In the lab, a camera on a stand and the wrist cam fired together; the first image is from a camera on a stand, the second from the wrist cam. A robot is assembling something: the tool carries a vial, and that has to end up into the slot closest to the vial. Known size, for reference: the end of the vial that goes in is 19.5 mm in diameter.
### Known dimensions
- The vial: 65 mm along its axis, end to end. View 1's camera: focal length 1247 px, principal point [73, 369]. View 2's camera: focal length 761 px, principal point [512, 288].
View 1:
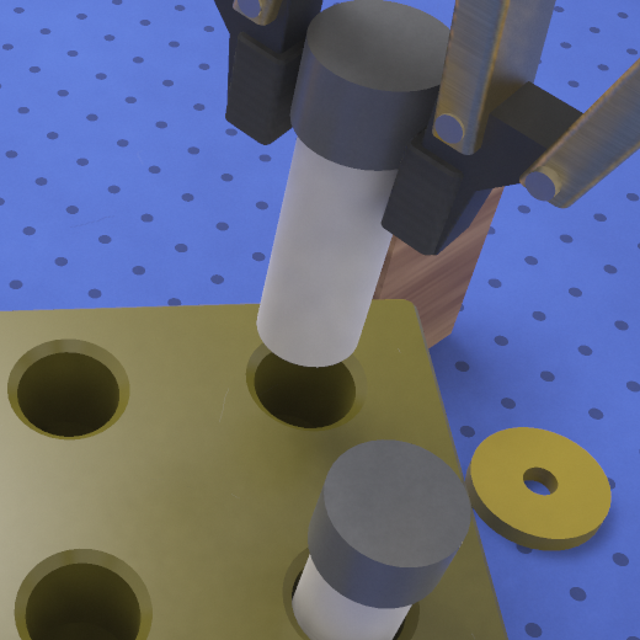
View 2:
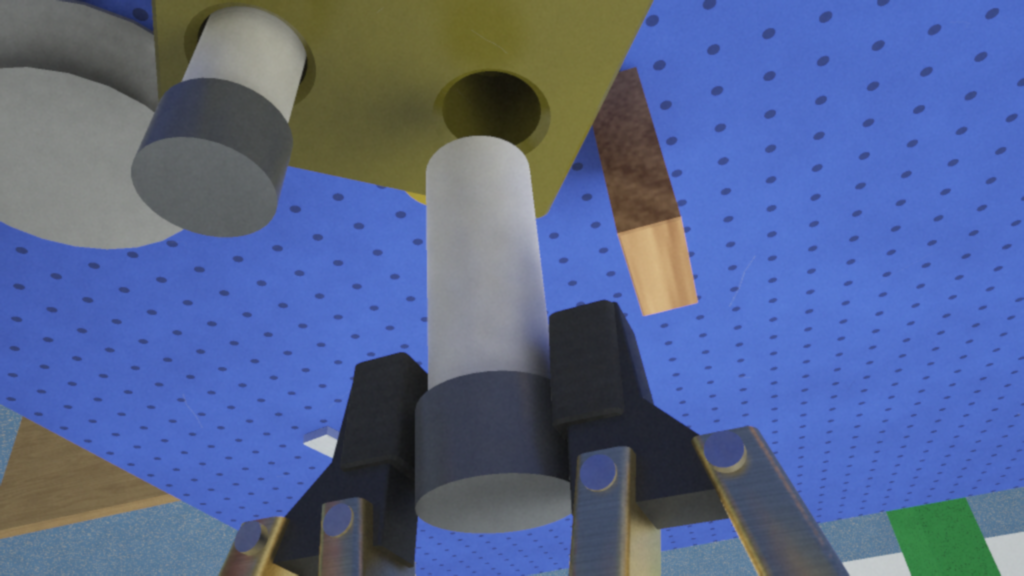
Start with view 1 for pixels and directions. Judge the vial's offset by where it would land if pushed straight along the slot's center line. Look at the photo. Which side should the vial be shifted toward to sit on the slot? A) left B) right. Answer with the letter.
B

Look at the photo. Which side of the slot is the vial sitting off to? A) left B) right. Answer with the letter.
A

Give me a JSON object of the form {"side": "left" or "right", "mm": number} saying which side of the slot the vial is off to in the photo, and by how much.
{"side": "left", "mm": 2.6}

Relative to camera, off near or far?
Near

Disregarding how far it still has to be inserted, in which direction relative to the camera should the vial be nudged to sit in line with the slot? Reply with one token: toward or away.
away

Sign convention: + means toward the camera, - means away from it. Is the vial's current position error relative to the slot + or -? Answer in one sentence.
The error is +.

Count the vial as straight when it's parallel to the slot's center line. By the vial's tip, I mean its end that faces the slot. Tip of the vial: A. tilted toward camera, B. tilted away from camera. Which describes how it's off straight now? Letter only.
A
